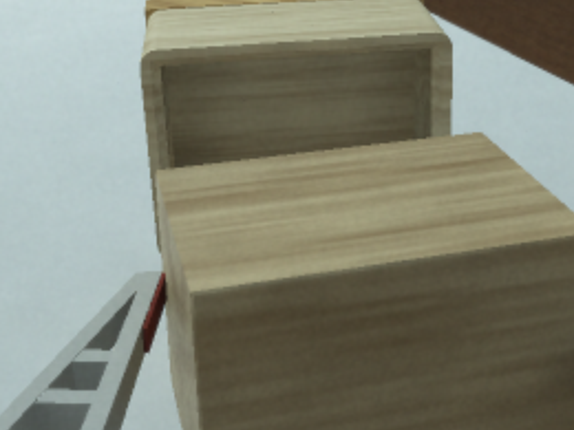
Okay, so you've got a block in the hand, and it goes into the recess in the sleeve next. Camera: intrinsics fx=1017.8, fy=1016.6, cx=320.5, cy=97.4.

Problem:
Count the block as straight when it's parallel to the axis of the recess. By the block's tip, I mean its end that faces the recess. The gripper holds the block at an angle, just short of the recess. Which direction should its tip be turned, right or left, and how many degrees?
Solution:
Right, 9 degrees
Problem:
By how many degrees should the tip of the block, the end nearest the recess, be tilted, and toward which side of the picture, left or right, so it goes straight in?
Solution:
9° to the right
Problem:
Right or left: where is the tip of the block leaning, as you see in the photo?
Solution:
left
